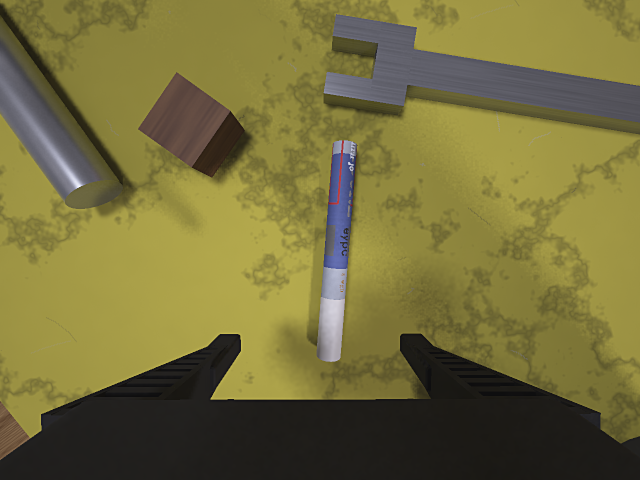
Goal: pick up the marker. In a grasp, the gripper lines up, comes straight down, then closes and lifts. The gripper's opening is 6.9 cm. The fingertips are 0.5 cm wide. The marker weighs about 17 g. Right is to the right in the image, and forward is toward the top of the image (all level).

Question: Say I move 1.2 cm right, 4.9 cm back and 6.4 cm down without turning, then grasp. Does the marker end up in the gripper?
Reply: No.

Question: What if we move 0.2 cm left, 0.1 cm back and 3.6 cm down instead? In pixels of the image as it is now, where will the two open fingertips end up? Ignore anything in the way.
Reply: [257, 318] and [377, 318]

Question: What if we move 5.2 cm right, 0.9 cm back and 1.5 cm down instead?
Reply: [355, 346] and [494, 346]

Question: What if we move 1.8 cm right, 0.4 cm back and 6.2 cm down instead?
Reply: [295, 309] and [397, 309]

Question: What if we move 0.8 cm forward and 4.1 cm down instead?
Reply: [262, 300] and [378, 300]

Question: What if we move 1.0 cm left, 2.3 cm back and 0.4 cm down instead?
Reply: [222, 390] and [374, 390]
